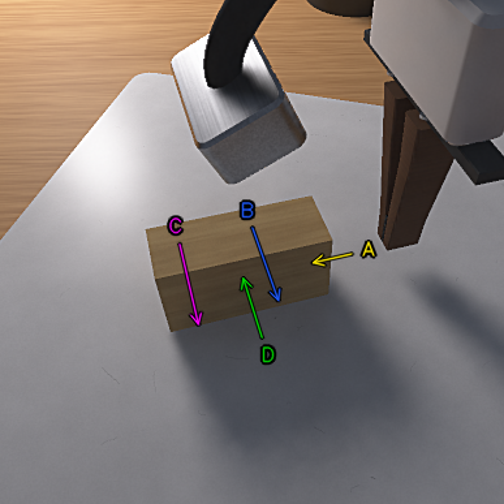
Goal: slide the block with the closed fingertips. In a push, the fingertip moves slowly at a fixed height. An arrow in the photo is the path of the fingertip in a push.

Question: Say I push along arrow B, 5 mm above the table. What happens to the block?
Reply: It slides, and turns clockwise by about 45° (seen from above).
